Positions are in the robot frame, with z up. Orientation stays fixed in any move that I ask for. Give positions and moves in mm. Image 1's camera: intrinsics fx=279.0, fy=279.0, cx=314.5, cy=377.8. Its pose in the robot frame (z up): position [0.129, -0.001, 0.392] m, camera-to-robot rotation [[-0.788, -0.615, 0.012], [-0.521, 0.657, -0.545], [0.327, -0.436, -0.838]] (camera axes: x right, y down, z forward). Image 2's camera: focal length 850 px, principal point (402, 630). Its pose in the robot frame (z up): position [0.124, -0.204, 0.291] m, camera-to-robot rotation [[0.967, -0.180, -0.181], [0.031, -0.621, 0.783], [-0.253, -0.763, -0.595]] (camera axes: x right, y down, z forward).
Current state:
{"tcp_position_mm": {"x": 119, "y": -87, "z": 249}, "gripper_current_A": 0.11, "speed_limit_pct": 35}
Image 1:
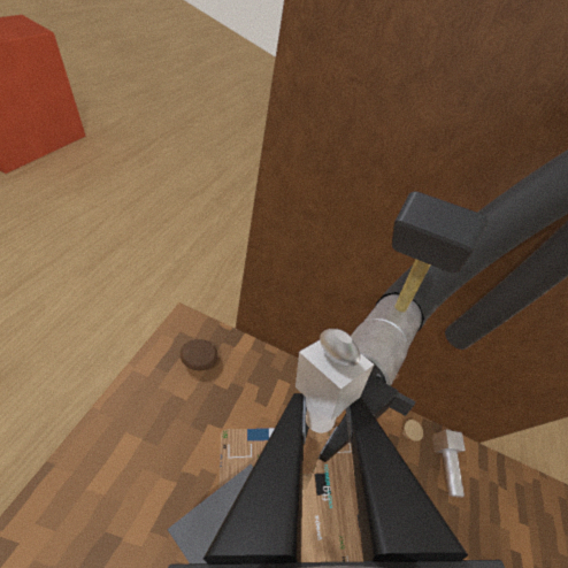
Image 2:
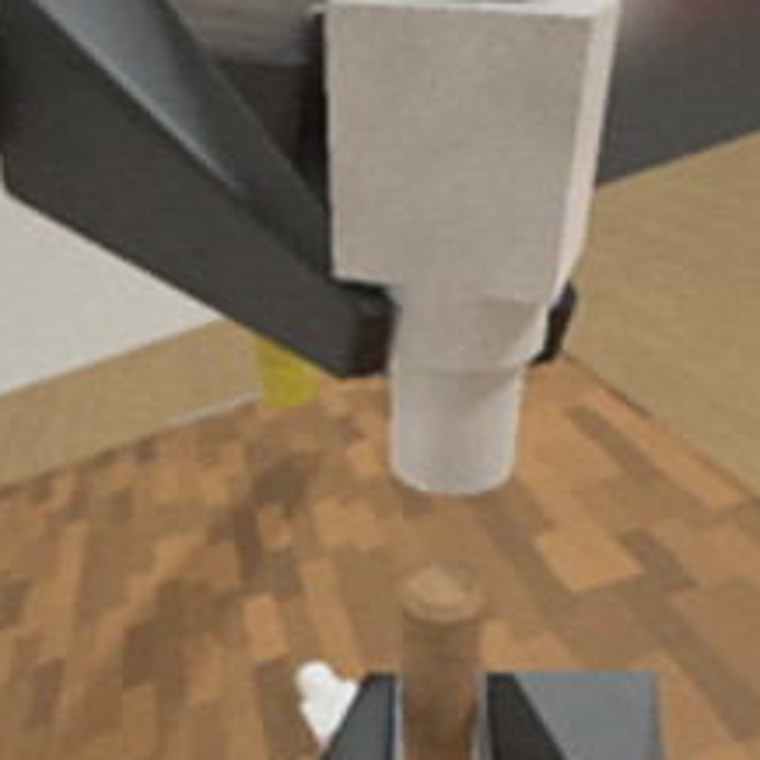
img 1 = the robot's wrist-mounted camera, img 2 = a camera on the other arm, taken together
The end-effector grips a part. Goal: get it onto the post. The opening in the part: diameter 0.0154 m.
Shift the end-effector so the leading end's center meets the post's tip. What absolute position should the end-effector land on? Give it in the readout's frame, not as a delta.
{"x": 113, "y": -90, "z": 229}
